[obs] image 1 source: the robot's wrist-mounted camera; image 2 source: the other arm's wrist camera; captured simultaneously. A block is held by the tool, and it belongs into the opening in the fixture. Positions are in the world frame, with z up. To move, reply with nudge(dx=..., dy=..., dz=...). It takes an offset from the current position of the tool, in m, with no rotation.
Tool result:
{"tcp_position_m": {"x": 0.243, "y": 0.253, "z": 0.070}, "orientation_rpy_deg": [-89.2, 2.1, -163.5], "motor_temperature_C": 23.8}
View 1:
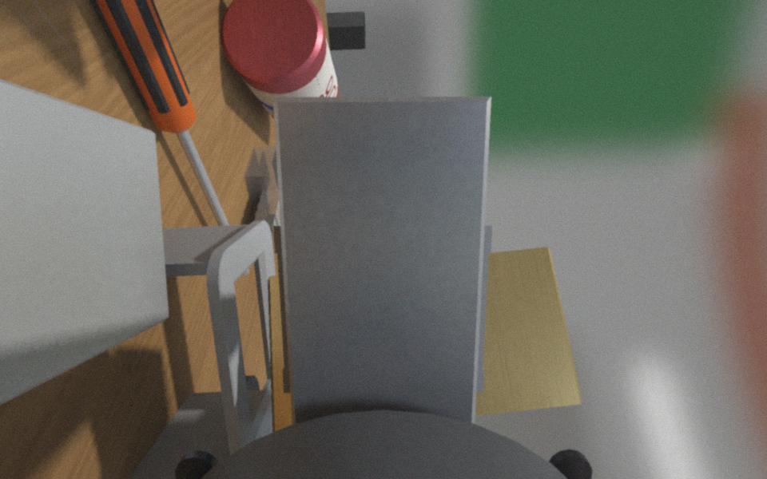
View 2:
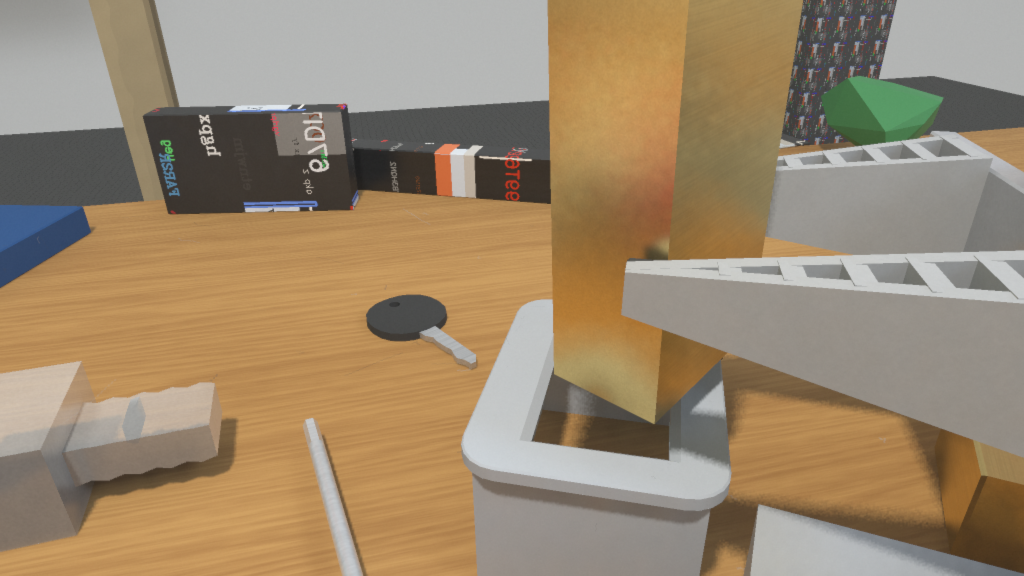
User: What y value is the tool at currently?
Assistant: 0.253 m
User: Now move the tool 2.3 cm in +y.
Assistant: nudge(dx=0.000, dy=0.023, dz=0.000)
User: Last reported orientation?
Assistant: [-89.2, 2.1, -163.5]
